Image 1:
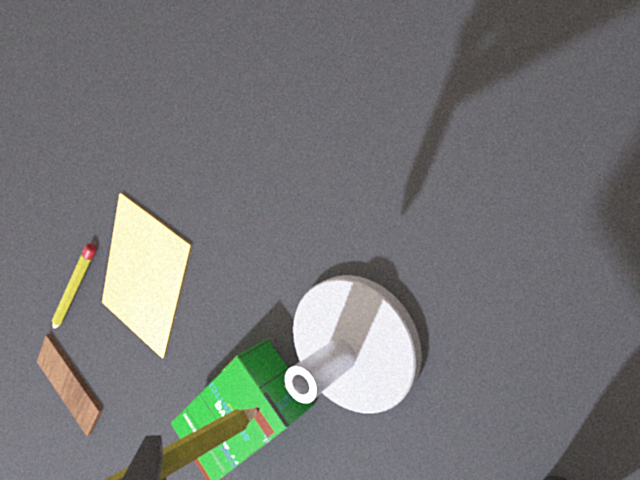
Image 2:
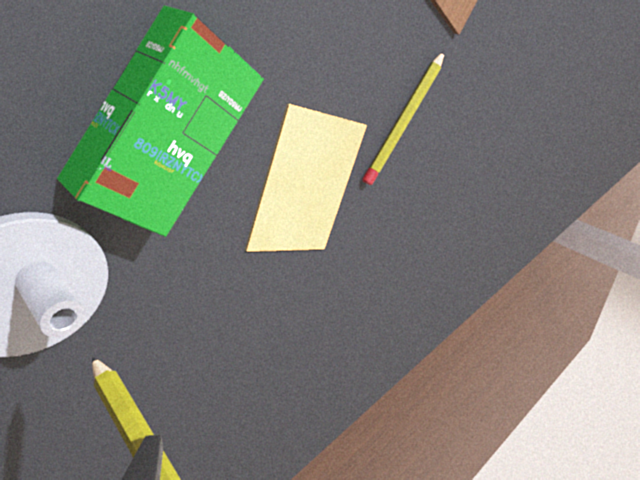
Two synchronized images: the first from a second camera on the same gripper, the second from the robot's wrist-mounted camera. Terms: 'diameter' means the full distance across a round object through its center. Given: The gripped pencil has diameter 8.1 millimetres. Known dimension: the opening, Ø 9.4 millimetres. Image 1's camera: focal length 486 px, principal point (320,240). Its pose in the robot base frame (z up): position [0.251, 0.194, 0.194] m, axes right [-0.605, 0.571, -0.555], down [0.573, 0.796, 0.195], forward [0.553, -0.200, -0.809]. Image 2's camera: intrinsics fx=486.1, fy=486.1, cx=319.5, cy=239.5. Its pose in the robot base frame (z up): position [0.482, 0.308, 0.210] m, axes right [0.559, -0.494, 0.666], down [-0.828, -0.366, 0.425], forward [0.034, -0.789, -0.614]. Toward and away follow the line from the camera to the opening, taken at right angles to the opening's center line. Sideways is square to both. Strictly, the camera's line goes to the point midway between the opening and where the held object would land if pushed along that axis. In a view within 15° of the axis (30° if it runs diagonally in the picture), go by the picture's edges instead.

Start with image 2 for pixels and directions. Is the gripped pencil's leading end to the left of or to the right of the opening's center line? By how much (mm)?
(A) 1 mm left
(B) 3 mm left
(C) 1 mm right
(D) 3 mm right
C
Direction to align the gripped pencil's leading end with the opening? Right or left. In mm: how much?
Left, 1 mm
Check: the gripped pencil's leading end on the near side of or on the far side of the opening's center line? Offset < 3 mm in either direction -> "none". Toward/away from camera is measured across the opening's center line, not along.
none
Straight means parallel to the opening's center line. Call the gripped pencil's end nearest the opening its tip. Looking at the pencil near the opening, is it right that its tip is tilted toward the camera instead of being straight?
Yes
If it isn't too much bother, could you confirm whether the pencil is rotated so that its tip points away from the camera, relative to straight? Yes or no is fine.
No
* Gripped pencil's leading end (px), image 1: (259,408)
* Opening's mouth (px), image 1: (300,384)
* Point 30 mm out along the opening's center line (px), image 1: (254,419)
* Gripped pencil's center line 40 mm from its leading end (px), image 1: (179,454)
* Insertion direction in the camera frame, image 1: [0.55, -0.19, 0.81]
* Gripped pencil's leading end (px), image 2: (92,357)
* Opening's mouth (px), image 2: (63,319)
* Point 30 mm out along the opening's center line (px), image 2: (92,364)
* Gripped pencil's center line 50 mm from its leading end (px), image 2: (156,468)
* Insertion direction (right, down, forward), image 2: [-0.67, -0.42, 0.61]
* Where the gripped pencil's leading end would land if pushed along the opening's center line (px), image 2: (68,320)
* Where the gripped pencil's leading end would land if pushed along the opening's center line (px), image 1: (297,380)
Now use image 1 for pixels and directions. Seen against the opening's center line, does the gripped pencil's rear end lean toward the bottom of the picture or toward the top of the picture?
Up
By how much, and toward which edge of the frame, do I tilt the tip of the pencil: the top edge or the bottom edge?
4° toward the top edge
